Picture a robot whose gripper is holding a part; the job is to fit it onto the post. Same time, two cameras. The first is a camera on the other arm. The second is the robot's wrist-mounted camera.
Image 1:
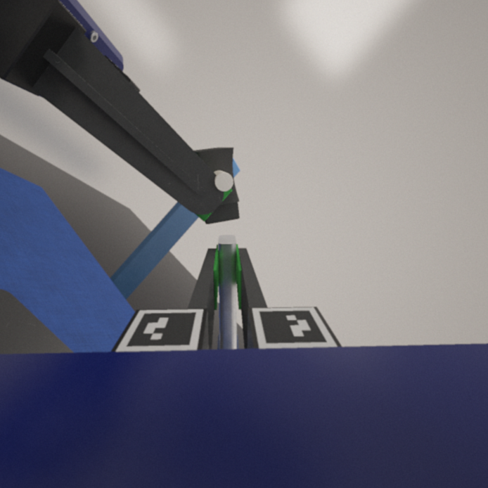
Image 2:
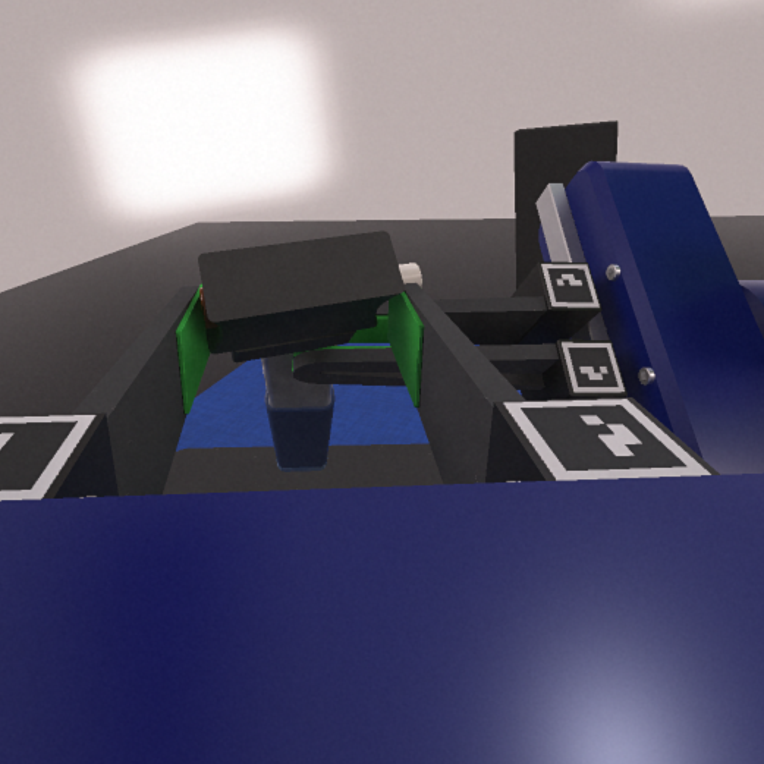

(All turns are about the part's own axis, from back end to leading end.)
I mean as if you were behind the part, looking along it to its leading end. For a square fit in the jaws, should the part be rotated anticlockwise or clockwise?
Clockwise
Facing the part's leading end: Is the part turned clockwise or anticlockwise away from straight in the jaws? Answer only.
Clockwise
